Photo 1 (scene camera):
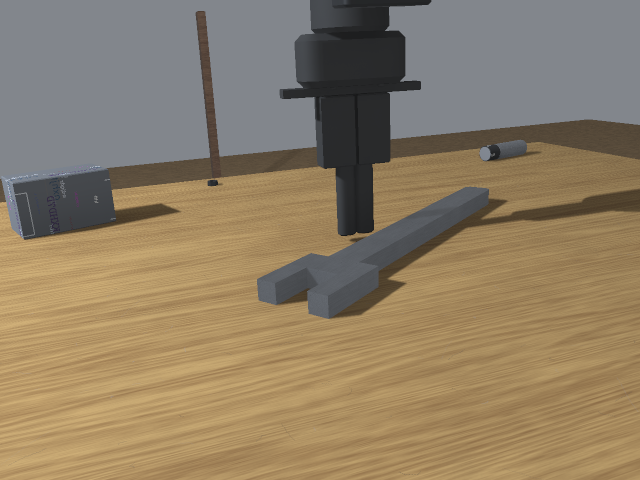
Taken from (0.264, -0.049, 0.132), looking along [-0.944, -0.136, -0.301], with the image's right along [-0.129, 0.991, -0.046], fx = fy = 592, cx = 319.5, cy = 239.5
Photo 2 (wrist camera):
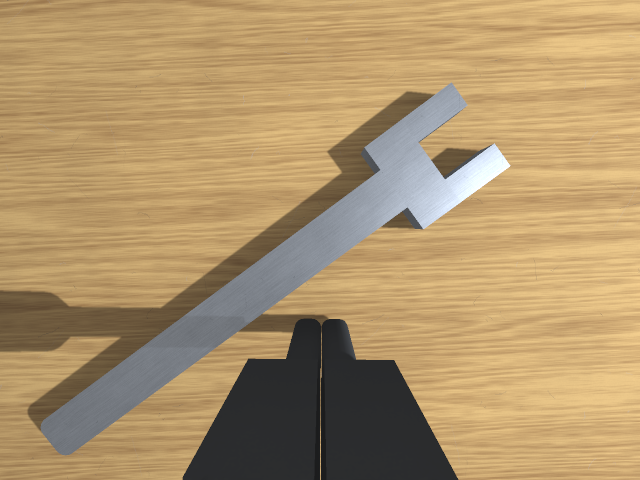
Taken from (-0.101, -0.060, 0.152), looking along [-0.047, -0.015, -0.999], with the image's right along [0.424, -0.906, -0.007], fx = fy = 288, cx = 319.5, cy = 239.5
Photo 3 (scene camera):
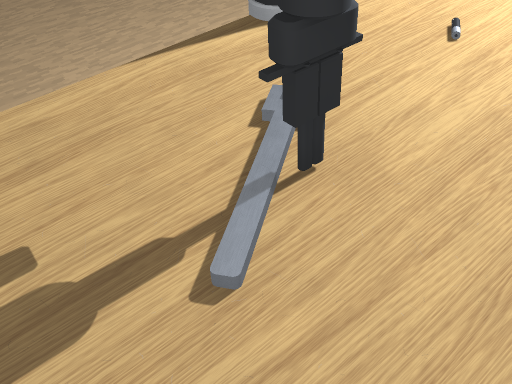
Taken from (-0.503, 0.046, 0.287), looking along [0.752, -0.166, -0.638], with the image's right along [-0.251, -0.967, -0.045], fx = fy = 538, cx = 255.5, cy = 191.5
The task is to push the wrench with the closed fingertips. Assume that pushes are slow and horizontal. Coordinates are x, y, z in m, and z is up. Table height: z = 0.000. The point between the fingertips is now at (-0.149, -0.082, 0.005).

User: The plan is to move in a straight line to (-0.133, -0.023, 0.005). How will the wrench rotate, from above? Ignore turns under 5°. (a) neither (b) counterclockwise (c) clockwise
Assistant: c

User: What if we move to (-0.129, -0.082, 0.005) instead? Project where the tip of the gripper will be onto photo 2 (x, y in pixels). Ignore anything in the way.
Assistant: (337, 293)
